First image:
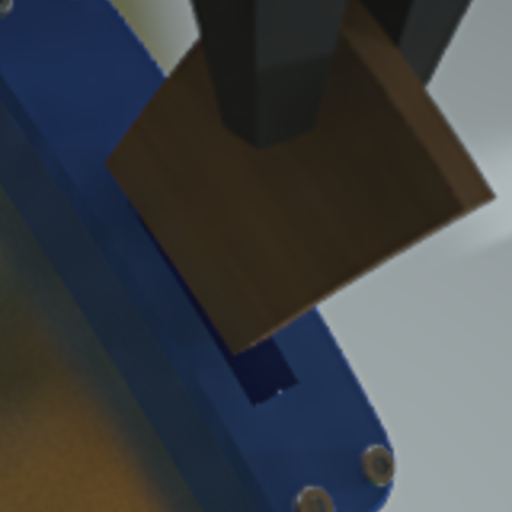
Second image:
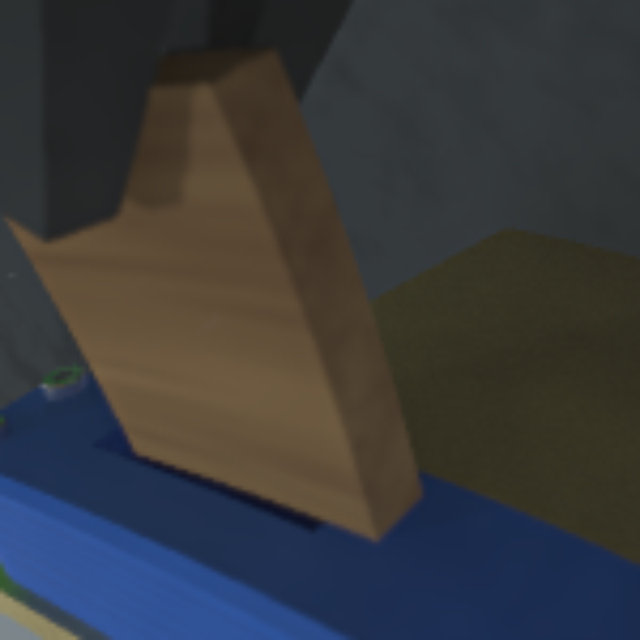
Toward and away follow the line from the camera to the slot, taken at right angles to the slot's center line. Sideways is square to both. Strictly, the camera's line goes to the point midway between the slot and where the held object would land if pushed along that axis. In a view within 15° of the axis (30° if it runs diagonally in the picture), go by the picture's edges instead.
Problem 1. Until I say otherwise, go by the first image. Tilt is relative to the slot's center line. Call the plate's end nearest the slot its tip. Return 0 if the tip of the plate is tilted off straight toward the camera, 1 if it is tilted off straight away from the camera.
0

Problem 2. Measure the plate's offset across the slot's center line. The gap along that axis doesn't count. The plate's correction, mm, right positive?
5.7 mm

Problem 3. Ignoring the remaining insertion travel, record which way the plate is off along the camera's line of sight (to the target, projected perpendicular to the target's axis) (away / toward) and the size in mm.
Away, 1.4 mm

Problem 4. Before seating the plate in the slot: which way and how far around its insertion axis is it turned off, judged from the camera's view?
counterclockwise 2°

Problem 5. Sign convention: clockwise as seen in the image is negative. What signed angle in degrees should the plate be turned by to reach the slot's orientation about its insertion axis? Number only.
-2

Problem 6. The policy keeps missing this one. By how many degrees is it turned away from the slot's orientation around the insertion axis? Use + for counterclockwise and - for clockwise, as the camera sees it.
2°

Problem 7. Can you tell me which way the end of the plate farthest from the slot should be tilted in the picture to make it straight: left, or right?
Left

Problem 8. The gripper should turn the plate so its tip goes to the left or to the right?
So the tip goes to the right.
